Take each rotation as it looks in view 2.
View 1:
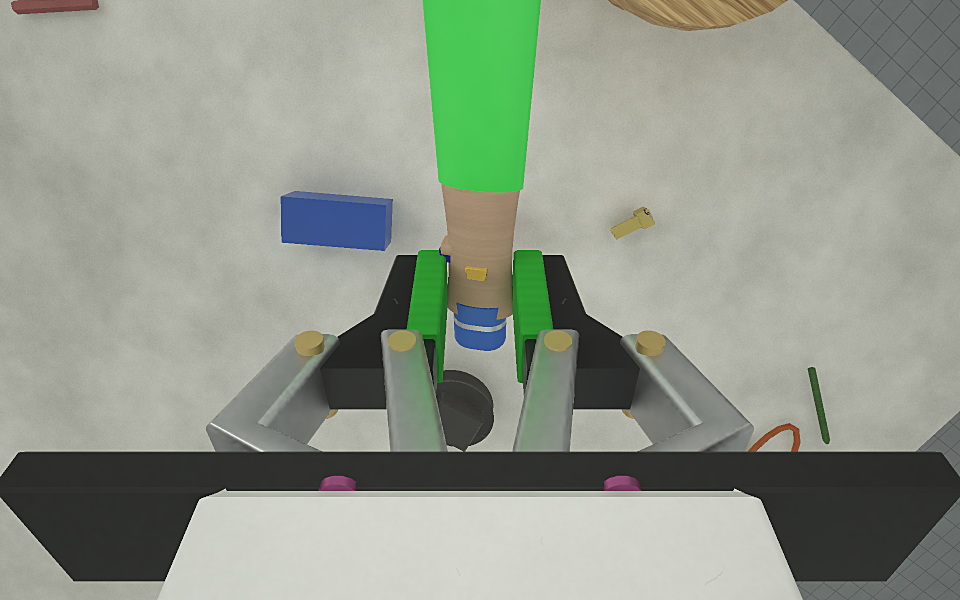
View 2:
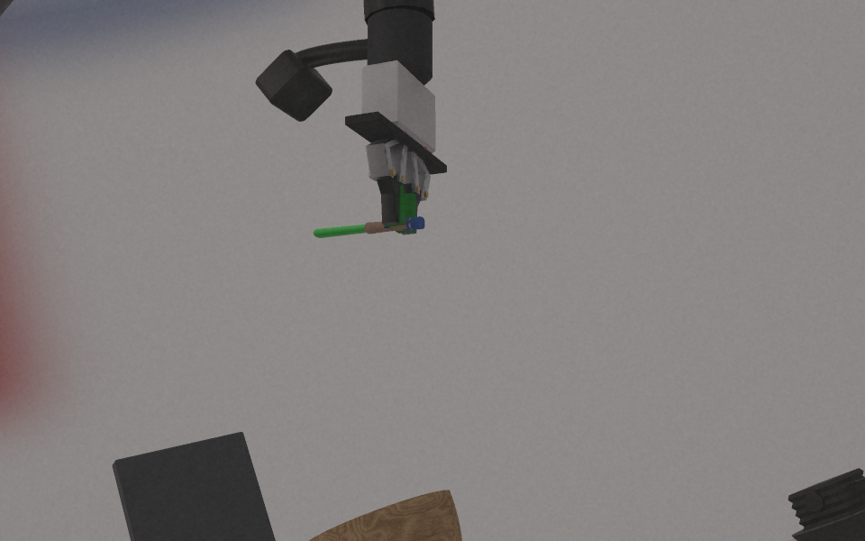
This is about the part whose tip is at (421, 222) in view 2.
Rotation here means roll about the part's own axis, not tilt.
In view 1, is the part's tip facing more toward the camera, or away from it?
away

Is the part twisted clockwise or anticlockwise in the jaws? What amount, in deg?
anticlockwise, 12°

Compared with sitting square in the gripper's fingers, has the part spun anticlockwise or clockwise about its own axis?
anticlockwise
